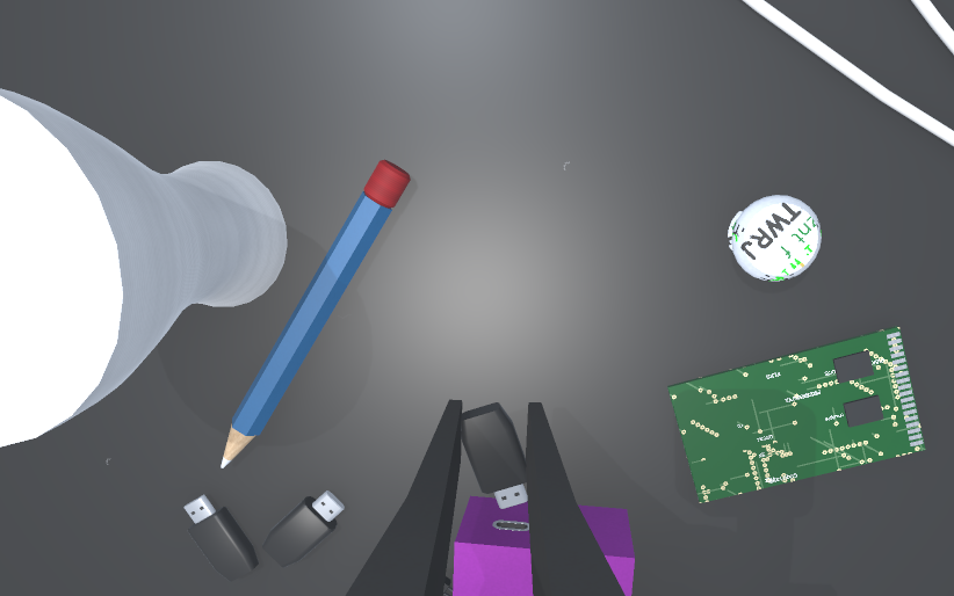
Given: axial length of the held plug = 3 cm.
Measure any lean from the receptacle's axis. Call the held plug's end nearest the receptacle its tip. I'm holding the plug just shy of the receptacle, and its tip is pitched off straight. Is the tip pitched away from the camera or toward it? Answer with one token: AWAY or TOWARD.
AWAY

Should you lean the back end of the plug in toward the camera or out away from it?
away

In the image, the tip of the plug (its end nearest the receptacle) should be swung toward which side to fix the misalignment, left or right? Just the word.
left

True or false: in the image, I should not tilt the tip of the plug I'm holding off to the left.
False

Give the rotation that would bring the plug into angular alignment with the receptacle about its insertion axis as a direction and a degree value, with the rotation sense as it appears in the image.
clockwise 6 deg

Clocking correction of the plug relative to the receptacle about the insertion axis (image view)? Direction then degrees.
CW 6 deg

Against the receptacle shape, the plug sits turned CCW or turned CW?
CCW

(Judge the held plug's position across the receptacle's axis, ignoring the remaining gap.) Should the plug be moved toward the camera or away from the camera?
toward the camera

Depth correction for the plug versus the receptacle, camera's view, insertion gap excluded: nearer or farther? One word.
nearer

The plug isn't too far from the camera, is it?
Yes, it is.
